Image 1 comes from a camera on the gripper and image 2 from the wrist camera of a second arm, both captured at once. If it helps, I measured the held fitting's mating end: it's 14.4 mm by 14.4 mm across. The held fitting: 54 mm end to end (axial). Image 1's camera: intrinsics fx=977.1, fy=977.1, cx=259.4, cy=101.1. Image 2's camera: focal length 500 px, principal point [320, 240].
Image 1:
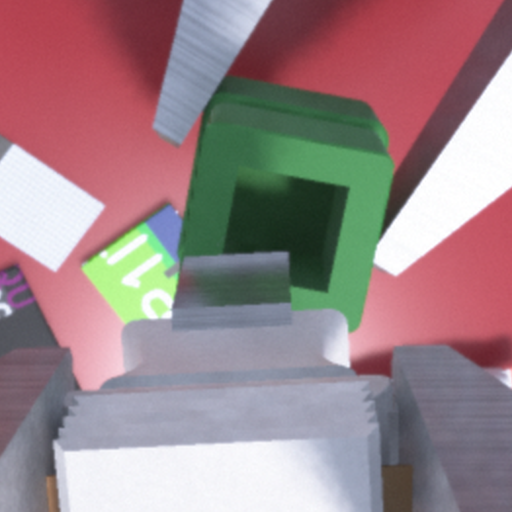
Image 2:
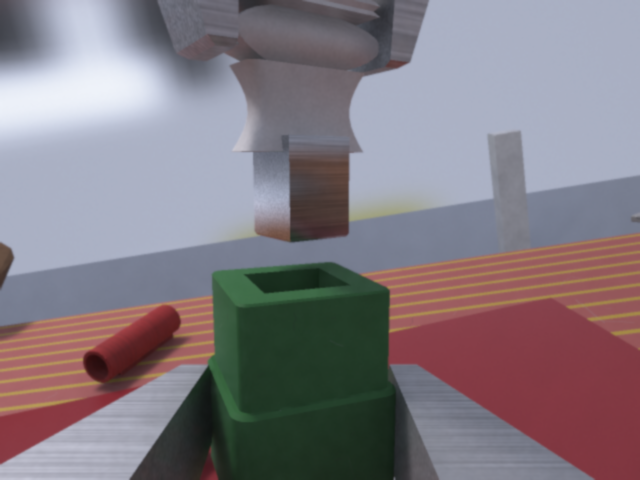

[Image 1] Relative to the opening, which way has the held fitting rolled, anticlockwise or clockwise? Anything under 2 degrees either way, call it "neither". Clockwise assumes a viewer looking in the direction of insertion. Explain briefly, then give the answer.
Across its tip, its midline runs from [191, 304] to [288, 299]
Matched to the opening, that would run from [191, 293] to [287, 310]
So it's rolled about 14° anticlockwise
=> Anticlockwise
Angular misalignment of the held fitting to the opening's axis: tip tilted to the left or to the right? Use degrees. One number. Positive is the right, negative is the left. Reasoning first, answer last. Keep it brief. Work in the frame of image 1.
Tip at [239, 302]
50 mm back along its center line: [223, 500]
If it were straight, that would be at [223, 500]
The difference has a component of 0.0 px to the left
At about 11.04 px/mm, that's 0.0 / 11.04 = 0.0 mm
Its back end leans asin(0.0 / 50) = 0° that way
=> 0
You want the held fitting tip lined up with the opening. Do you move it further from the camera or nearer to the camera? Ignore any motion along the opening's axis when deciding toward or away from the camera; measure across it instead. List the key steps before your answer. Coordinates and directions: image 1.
Image 1: tip at [239, 302], opening at [283, 230]
Image 2: tip at [301, 235], opening at [294, 279]
Let g be the gap along the axis, d the offset away from image 1's camera, and s the offset to the right in image 1
s ≈ -6.1 mm
In image 1 it looks 9.7 mm out along the axis: 0.28 g + 0.96 d + 0.07 s = 9.7
In image 2 it looks 9.3 mm out along the axis: 0.97 g + 0.2 d - 0.11 s = 9.3
Solving: g = 7.2 mm, d = 8.5 mm
=> Nearer
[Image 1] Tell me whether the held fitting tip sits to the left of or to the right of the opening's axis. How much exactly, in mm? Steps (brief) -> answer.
Tip at [239, 302], opening at [283, 230]
Gap along the axis ≈ 7.1 mm
Pushed straight in, it lands at [241, 285]
Its miss has a component of 41.4 px to the left
Scale that way ≈ 6.78 px/mm
Offset = 41.4 / 6.78 = 6.1 mm
=> Left, 6.1 mm
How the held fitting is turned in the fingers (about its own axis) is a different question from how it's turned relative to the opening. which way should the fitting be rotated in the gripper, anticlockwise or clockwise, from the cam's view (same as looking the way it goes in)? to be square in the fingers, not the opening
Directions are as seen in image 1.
clockwise
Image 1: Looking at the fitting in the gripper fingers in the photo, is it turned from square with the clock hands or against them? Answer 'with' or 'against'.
against
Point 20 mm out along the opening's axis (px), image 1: [286, 275]
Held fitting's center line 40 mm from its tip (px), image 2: [299, 38]
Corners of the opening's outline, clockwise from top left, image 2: [243, 274], [319, 268], [351, 285], [264, 293]
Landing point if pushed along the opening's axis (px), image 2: [301, 268]
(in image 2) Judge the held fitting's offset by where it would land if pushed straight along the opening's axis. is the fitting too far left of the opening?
no
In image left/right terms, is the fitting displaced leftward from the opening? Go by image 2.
No
